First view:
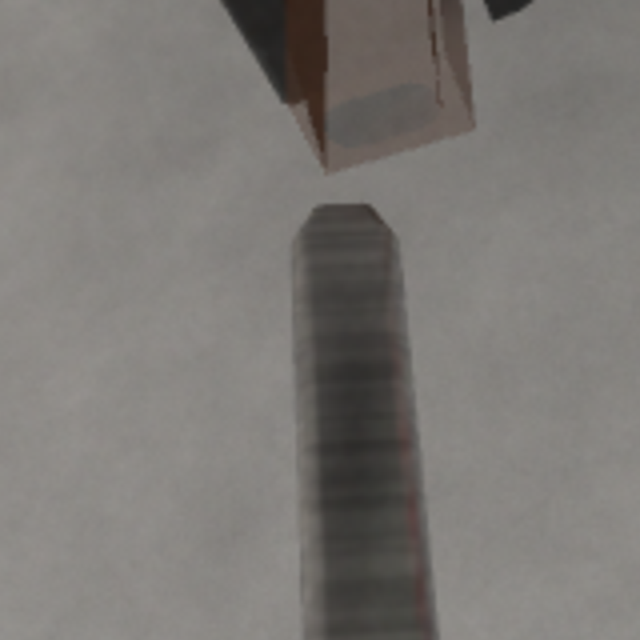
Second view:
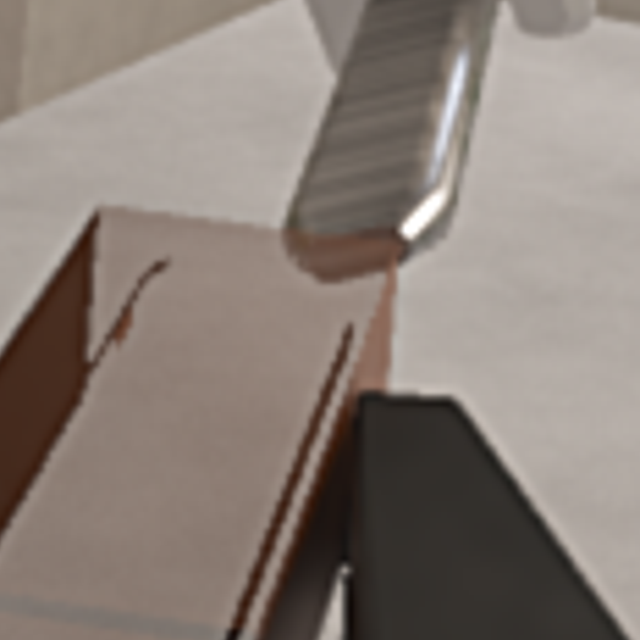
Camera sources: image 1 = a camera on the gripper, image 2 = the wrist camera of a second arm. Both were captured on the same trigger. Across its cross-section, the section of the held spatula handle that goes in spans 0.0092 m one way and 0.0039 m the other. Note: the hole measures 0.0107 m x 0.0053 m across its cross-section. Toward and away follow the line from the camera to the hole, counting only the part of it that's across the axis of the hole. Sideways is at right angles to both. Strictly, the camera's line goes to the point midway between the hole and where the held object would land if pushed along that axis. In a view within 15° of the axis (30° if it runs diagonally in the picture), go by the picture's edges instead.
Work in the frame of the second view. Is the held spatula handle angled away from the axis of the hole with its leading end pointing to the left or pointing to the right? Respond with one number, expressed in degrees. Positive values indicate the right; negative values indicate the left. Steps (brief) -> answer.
Leading end at (358, 254)
30 mm back along its center line: (415, 63)
If it were straight, that would be at (432, 71)
The difference has a component of 19.1 px to the left
At about 16.51 px/mm, that's 19.1 / 16.51 = 1.2 mm
Its tail end leans asin(1.2 / 30) = 2° that way, so its leading end points to the right
Answer: 2
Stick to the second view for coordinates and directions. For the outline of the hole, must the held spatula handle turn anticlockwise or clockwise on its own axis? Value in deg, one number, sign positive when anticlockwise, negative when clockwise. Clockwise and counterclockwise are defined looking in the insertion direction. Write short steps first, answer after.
Across its leading end, its midline runs from (306, 266) to (410, 242)
Matched to the hole, that would run from (304, 248) to (412, 260)
So it's rolled about 20° clockwise
Answer: 20
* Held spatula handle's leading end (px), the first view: (342, 214)
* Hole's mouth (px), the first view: (382, 116)
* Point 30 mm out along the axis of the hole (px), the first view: (395, 382)
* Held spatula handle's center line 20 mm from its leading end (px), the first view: (354, 396)
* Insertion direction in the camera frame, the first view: [-0.04, -0.82, 0.57]
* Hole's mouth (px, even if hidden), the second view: (241, 319)
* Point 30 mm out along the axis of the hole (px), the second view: (341, 113)
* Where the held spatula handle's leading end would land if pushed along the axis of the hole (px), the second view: (325, 336)
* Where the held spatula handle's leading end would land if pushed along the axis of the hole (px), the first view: (340, 131)
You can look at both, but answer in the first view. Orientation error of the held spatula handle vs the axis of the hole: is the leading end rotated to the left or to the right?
Left
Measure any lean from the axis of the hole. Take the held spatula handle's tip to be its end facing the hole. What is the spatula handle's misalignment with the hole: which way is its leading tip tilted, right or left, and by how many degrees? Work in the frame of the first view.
Left, 2 degrees
